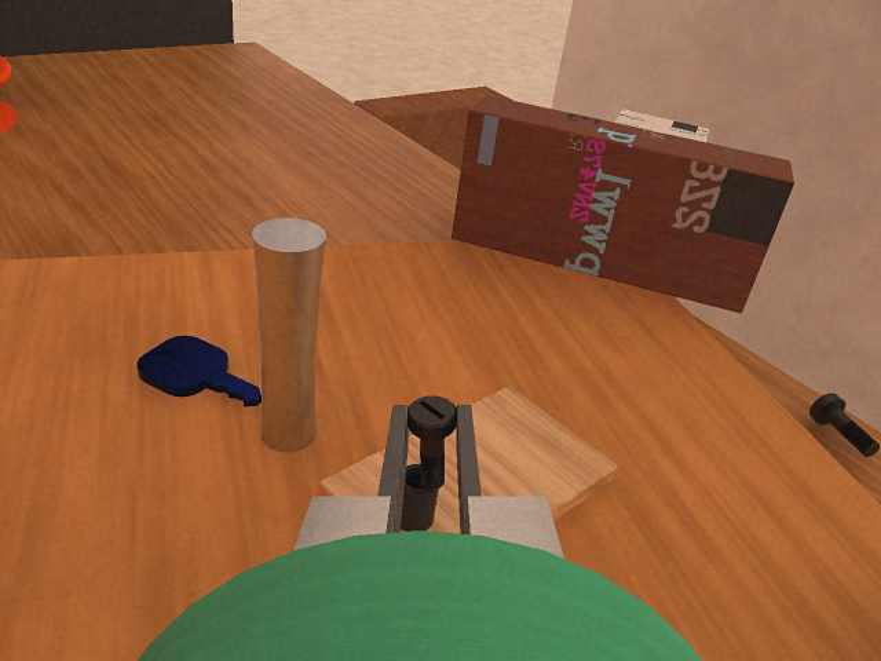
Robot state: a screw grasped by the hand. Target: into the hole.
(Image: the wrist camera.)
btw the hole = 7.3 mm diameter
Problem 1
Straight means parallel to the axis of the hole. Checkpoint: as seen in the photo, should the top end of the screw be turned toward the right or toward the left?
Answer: right
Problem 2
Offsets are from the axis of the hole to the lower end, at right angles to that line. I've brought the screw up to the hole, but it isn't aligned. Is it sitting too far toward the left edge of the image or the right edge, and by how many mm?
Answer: The right edge, 4 mm
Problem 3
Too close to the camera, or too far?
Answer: Too close.
